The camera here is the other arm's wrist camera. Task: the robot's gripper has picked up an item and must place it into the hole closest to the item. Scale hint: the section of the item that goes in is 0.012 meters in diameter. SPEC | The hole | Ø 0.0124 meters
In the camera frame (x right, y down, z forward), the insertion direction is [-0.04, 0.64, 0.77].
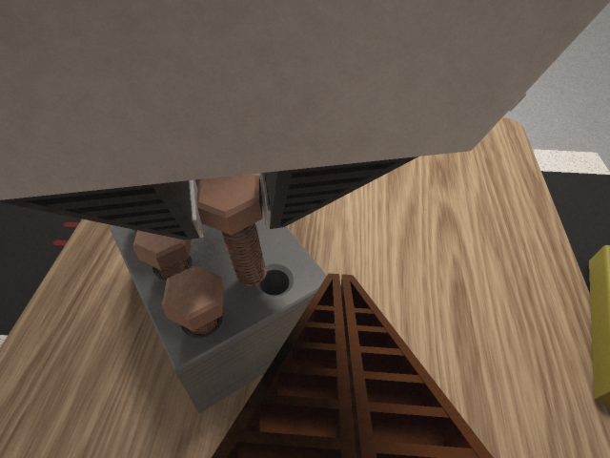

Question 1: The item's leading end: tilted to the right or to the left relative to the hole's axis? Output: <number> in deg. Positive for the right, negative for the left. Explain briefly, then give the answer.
Leading end at (251, 273)
30 mm back along its center line: (238, 225)
If it were straight, that would be at (245, 224)
The difference has a component of 7.9 px to the left
At about 3.03 px/mm, that's 7.9 / 3.03 = 2.6 mm
Its upper end leans asin(2.6 / 30) = 5° that way, so its leading end points to the right
So: 5
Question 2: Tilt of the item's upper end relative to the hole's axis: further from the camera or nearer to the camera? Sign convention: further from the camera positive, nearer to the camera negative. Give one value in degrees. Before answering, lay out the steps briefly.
Leading end at (251, 273)
30 mm back along its center line: (238, 225)
If it were straight, that would be at (245, 224)
The difference has a component of 0.6 px nearer to the camera
At about 2.27 px/mm, that's 0.6 / 2.27 = 0.3 mm
Its upper end leans asin(0.3 / 30) = 1° that way, so its leading end points further from the camera
So: -1
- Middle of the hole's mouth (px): (274, 279)
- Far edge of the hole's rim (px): (273, 267)
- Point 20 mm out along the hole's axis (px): (273, 250)
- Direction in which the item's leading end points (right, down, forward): [0.05, 0.62, 0.78]
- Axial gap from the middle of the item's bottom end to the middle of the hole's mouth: 6.3 mm
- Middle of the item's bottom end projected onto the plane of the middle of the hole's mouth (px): (252, 282)
